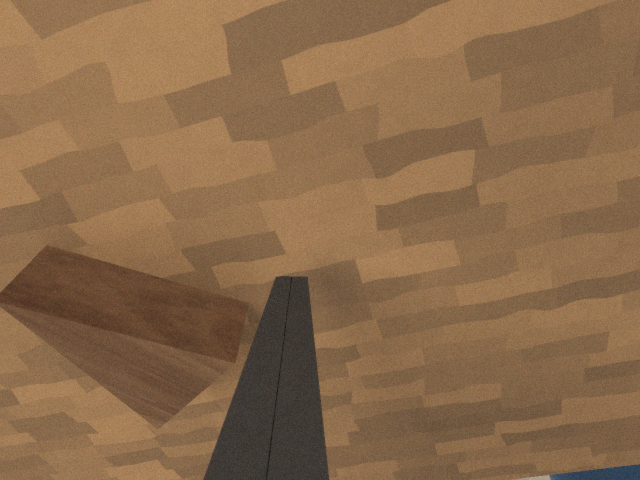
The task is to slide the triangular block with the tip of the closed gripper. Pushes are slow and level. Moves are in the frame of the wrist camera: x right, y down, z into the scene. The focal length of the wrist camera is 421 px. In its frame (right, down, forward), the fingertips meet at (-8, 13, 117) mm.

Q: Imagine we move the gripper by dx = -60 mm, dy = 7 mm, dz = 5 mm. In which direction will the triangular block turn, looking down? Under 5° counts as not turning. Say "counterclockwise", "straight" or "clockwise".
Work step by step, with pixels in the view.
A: The push goes from (292, 285) to (88, 306).
In the view, it goes mostly left.
The center of mass is at (149, 337). Projected to the push's height, it's at (144, 349).
The push's line passes above the center of mass.
Pushing left, above the center of mass, turns it counterclockwise.
Answer: counterclockwise

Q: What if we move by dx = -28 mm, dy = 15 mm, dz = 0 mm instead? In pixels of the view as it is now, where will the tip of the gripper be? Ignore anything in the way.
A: (192, 339)

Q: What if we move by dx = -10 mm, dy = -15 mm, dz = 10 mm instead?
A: (262, 230)

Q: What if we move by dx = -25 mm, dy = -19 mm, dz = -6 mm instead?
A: (195, 214)

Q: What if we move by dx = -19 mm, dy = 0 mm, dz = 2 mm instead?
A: (226, 284)

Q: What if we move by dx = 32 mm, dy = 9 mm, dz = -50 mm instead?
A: (471, 378)

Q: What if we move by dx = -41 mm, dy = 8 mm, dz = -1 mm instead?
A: (145, 314)
